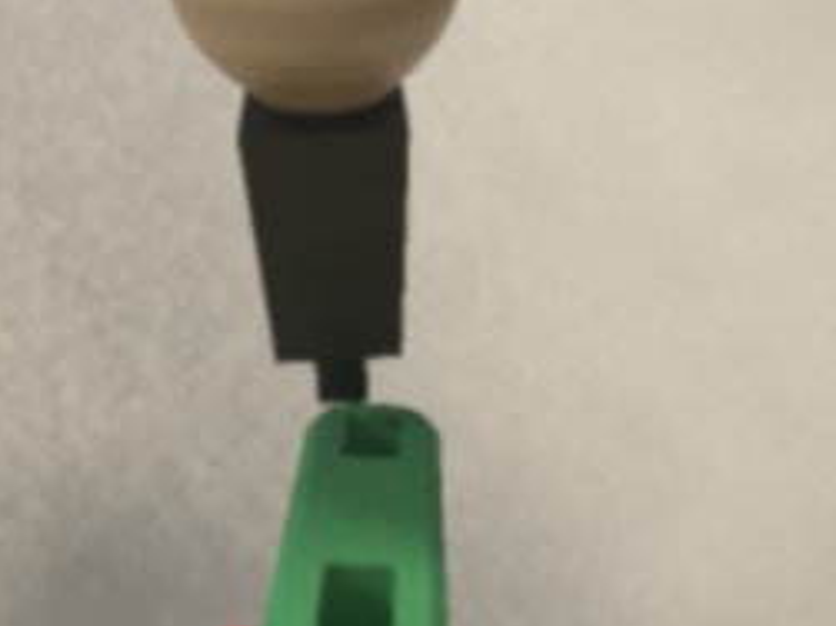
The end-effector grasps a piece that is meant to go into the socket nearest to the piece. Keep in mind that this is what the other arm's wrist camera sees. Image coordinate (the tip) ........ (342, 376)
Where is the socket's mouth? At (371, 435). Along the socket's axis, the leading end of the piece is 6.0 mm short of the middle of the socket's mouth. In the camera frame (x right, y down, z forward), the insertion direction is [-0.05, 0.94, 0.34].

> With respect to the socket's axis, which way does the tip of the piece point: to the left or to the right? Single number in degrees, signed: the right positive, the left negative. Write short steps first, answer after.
Tip at (342, 376)
50 mm back along its center line: (319, 26)
If it were straight, that would be at (352, 14)
The difference has a component of 31.2 px to the left
At about 7.87 px/mm, that's 31.2 / 7.87 = 4.0 mm
Its back end leans asin(4.0 / 50) = 5° that way, so its tip points to the right
=> 5
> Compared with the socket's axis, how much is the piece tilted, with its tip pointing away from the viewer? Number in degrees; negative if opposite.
11
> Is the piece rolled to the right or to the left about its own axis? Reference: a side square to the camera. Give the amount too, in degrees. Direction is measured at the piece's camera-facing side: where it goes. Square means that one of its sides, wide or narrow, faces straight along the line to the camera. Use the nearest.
Left, 1°
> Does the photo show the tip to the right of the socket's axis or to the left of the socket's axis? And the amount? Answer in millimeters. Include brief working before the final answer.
Tip at (342, 376), socket at (371, 435)
Gap along the axis ≈ 6.0 mm
Pushed straight in, it lands at (341, 416)
Its miss has a component of 30.3 px to the left
Scale that way ≈ 7.04 px/mm
Offset = 30.3 / 7.04 = 4.3 mm
=> Left, 4.3 mm
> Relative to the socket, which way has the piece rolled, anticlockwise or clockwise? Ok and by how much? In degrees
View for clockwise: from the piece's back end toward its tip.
Anticlockwise, 3°
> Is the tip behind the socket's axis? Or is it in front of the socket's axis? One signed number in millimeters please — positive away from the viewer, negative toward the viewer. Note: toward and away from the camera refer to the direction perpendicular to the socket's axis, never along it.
7.6
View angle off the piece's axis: 61°
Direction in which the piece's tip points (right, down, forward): [0.02, 0.86, 0.51]
